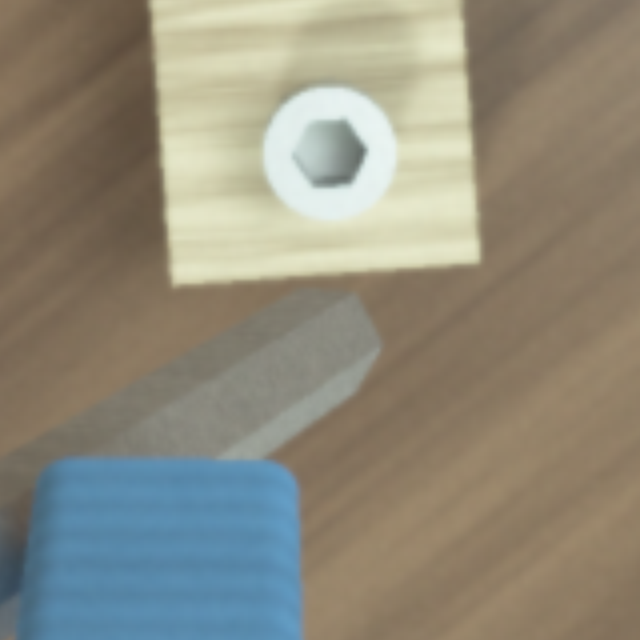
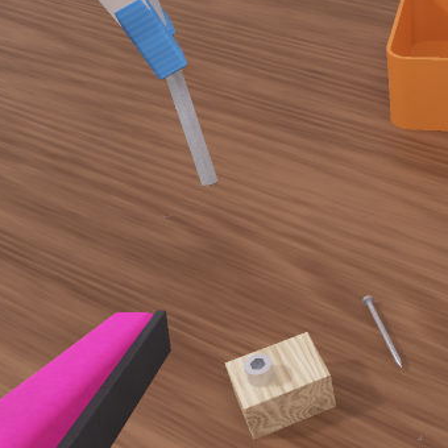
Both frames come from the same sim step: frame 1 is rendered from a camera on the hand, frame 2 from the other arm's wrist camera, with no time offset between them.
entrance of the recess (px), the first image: (329,153)
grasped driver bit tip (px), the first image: (330,338)
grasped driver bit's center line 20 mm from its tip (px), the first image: (183,431)
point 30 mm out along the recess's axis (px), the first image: (340,202)
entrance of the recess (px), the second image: (257,364)
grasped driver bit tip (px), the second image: (210,183)
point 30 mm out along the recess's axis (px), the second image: (243,313)
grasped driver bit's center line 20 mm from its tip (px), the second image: (189,123)
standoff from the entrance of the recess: 89 mm
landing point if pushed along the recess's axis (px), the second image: (259,359)
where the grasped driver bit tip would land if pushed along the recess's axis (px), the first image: (303,140)

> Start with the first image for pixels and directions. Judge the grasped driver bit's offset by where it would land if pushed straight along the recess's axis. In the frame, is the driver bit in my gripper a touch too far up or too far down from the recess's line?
up

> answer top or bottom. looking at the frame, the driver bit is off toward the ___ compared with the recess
top

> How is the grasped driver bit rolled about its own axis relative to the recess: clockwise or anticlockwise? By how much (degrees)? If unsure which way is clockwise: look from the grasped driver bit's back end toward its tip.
5° clockwise

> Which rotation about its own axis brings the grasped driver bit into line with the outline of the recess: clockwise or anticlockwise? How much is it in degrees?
5° anticlockwise

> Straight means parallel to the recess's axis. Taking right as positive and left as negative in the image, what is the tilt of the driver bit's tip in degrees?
20°

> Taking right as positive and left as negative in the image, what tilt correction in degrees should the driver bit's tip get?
-20°

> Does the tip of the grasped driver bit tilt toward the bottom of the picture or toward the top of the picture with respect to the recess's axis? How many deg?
2° up

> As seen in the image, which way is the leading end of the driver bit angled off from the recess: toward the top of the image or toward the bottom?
top
